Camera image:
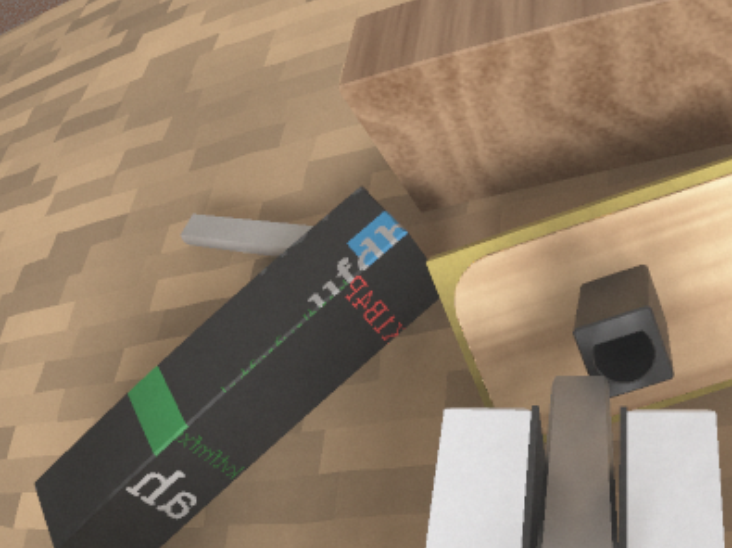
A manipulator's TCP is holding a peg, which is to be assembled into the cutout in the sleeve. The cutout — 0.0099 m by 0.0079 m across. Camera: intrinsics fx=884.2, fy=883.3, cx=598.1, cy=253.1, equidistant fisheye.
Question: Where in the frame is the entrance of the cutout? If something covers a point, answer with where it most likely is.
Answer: (623, 354)

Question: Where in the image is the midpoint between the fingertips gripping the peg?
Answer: (582, 454)

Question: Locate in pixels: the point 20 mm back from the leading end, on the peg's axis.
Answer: (579, 446)

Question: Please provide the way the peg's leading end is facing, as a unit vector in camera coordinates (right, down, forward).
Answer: [-0.01, -0.26, 0.97]

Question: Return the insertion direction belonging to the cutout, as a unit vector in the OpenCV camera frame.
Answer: [0.03, -0.25, 0.97]

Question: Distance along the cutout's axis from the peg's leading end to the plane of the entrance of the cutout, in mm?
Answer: 2.8 mm

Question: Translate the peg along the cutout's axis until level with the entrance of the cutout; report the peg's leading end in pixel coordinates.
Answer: (581, 383)

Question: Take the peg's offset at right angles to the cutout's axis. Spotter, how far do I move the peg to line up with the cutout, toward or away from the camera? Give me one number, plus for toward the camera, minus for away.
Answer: +5.4 mm

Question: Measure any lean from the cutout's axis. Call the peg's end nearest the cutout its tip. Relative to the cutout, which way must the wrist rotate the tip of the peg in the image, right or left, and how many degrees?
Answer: Right, 2 degrees

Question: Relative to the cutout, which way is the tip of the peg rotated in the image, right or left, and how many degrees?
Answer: Left, 2 degrees

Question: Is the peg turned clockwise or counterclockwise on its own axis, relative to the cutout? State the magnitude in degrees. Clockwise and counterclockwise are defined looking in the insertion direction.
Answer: Clockwise, 19°

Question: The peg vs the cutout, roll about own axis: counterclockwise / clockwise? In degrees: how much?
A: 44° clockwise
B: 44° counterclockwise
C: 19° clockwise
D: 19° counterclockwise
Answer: C

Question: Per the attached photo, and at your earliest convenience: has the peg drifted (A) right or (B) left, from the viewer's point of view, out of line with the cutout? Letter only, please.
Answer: B
